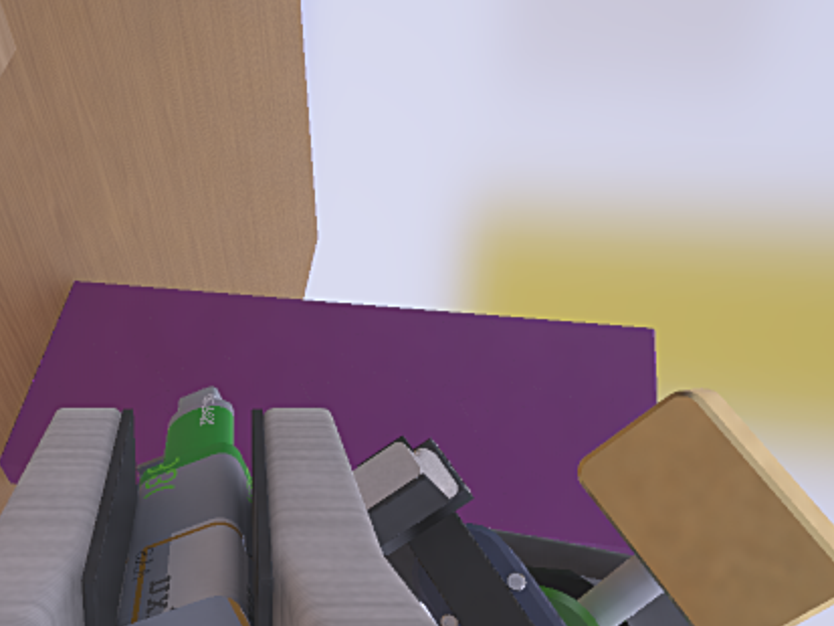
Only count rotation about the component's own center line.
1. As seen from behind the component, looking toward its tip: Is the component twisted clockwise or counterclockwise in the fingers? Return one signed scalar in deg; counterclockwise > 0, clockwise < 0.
+23
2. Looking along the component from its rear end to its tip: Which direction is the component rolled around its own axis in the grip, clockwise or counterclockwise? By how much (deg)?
counterclockwise, 23°
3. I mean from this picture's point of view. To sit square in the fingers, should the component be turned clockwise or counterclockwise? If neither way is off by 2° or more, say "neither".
clockwise
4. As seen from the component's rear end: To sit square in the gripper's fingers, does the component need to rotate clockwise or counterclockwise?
clockwise
